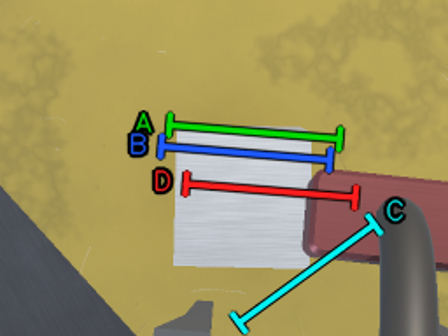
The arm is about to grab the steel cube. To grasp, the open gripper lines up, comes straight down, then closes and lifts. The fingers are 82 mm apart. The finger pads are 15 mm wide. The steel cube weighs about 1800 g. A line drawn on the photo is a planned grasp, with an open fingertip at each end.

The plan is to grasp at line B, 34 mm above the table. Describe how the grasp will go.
It swings in the fingers, since they grip too far from its center of mass.
